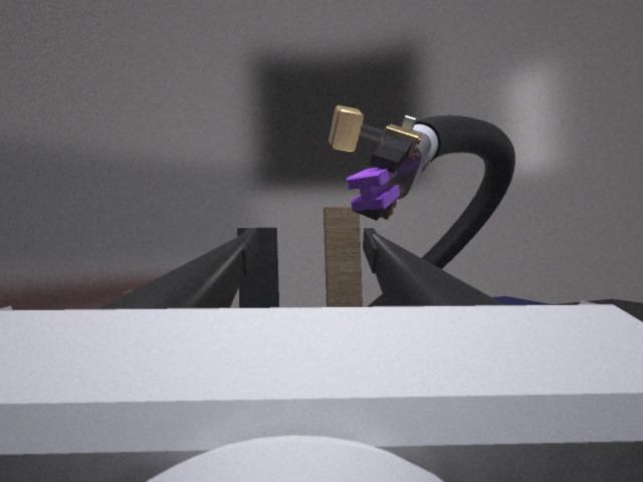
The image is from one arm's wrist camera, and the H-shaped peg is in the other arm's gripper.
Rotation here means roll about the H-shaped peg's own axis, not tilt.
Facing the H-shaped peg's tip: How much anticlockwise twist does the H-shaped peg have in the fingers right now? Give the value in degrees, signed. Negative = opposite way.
28
